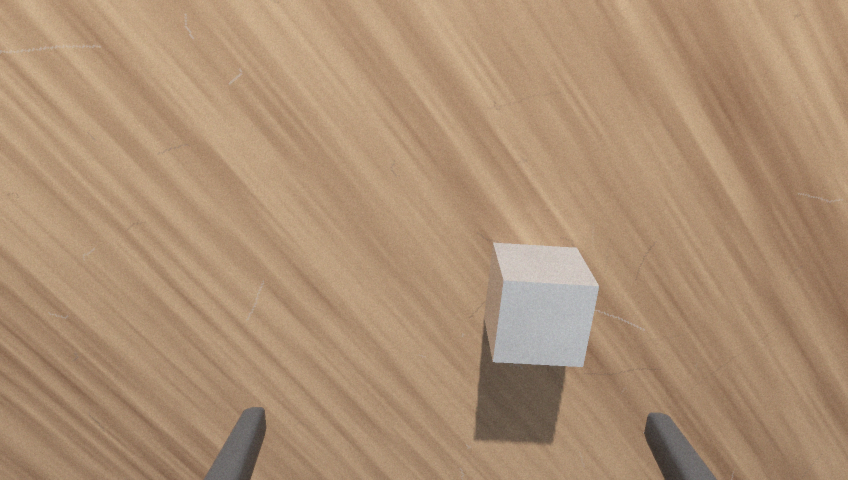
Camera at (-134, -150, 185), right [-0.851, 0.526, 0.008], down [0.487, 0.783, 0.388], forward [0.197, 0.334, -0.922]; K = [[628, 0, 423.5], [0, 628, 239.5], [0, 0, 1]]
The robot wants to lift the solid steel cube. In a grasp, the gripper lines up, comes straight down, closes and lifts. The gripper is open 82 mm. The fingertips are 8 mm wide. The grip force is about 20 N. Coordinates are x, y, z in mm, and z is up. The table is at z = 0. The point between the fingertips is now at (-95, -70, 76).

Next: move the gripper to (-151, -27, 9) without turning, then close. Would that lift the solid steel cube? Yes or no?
No

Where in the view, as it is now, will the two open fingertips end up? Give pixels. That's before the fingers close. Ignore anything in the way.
(537, 299) and (792, 303)

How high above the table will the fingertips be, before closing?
9 mm
